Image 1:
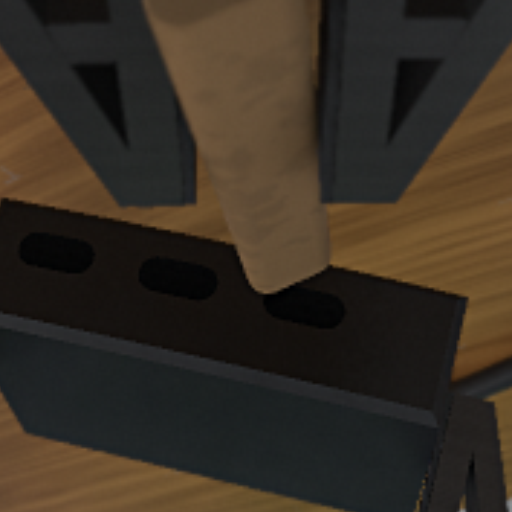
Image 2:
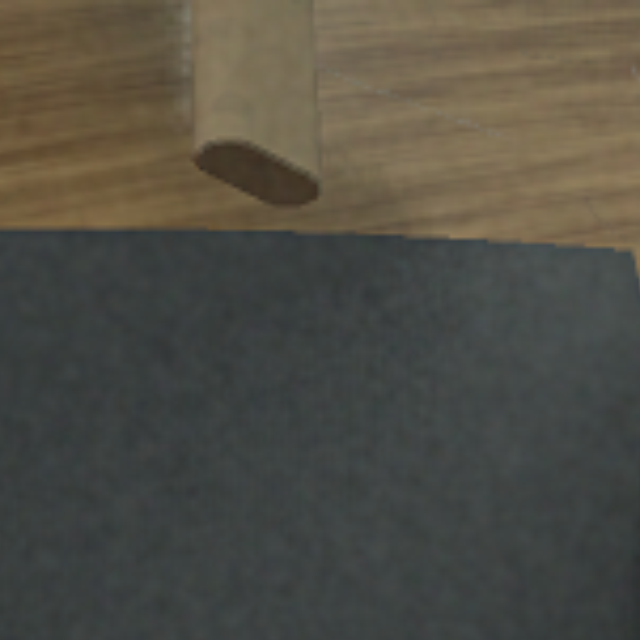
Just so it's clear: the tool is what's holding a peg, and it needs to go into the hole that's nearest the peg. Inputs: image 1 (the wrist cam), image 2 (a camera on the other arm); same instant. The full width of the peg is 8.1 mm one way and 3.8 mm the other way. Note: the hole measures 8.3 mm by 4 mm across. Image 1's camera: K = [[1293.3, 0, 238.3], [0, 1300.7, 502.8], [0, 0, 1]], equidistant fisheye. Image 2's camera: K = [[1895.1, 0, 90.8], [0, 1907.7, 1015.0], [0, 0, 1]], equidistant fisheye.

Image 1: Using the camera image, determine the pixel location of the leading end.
[289, 264]
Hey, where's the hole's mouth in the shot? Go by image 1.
[304, 306]
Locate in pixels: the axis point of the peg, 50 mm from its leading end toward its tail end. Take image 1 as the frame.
[237, 41]
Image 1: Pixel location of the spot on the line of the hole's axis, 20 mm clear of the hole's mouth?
[303, 206]
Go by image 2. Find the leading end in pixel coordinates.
[259, 176]
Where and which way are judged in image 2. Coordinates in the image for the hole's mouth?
[289, 341]
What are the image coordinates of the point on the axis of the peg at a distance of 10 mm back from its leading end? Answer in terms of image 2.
[254, 34]
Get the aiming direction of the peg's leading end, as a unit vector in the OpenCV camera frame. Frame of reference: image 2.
[-0.01, 0.99, -0.16]
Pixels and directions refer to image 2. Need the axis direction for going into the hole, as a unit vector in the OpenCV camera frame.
[0.00, 0.92, -0.38]
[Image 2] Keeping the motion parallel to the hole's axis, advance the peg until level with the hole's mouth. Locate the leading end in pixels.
[270, 323]
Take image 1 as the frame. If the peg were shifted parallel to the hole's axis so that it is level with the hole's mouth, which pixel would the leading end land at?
[290, 315]
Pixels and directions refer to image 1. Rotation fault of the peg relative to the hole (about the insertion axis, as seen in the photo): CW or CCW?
CCW
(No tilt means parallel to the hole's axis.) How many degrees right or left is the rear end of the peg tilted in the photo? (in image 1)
3° left.
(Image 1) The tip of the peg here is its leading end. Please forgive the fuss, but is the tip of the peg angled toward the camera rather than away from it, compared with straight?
No
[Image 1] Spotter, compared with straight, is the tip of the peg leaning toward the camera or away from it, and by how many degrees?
Away from the camera, 13°
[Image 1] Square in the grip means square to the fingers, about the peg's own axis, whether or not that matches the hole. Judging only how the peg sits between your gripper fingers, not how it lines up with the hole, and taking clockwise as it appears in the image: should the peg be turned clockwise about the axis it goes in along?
Yes
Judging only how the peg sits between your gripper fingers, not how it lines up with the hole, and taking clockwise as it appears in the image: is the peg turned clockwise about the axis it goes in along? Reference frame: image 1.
No
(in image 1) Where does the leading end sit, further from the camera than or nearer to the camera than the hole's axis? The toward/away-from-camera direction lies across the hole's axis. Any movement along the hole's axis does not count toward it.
nearer
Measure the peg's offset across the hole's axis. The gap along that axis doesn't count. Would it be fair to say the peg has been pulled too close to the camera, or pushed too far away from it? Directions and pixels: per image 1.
pulled
